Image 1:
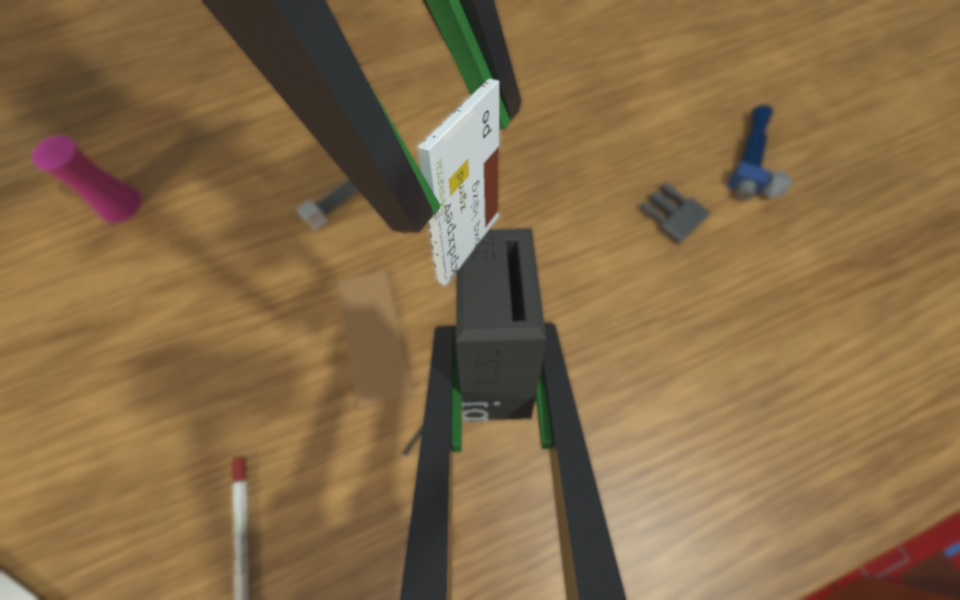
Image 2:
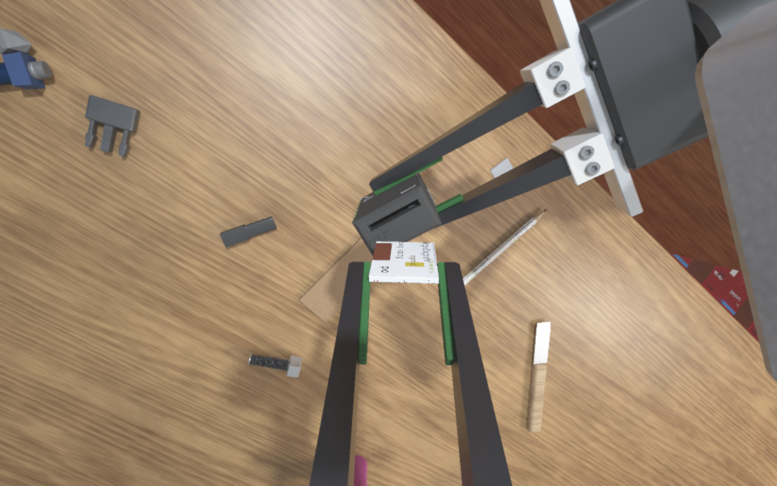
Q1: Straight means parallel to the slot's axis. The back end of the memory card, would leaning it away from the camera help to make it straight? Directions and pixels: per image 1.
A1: No
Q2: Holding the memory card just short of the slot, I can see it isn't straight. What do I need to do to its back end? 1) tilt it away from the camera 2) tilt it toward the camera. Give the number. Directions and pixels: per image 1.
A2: 2
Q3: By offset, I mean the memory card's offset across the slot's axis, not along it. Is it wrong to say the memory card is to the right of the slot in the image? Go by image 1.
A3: Yes
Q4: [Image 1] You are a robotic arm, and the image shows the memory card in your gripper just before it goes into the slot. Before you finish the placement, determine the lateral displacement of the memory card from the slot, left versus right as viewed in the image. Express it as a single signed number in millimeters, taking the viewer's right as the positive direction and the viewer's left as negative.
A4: -10 mm
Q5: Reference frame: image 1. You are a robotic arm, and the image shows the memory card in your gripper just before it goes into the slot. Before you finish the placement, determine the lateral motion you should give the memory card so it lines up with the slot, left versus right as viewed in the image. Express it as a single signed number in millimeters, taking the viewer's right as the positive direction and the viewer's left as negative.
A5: +10 mm
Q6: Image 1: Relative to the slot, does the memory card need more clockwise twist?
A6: No.
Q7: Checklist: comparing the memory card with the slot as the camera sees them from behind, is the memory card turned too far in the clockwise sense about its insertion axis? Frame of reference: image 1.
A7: Yes
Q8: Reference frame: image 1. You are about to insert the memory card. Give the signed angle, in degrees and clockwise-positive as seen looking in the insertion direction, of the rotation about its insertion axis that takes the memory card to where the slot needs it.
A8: -30°
